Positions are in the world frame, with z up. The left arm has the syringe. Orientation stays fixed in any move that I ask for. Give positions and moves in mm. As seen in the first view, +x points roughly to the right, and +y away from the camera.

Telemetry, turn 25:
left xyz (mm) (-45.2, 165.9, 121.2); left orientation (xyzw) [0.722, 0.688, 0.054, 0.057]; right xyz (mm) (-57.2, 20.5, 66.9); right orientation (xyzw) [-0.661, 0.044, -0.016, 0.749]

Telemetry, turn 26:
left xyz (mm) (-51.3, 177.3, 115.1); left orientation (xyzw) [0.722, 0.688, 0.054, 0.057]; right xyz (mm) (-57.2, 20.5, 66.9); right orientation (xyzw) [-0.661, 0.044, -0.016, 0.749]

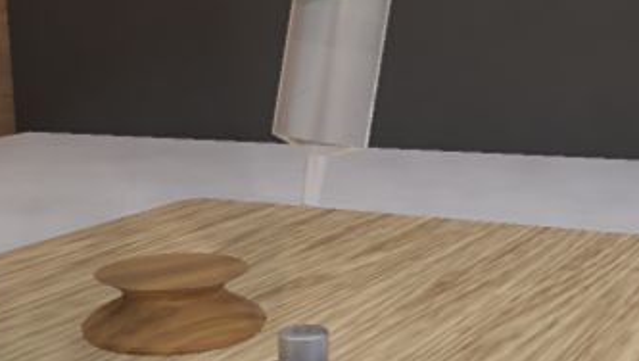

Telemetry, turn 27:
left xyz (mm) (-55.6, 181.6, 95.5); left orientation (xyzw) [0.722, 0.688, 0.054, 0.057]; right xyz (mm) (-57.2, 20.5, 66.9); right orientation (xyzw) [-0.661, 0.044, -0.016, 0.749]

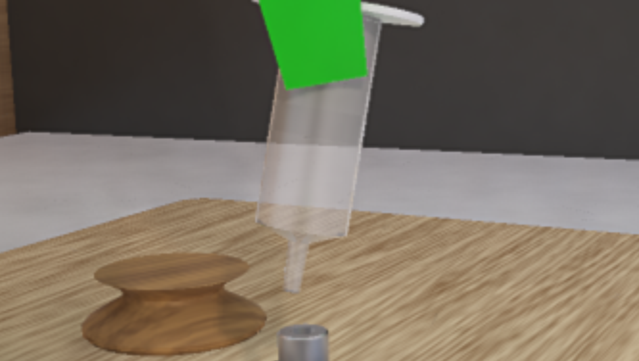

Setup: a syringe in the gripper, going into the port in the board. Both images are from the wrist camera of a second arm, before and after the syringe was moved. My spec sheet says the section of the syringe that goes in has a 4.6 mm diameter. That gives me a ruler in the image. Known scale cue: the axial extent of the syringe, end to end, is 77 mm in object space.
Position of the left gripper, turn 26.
(-51.3, 177.3, 115.1)
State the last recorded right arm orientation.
[-0.661, 0.044, -0.016, 0.749]
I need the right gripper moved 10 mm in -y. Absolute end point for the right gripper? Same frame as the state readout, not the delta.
(-57.2, 10.5, 66.9)
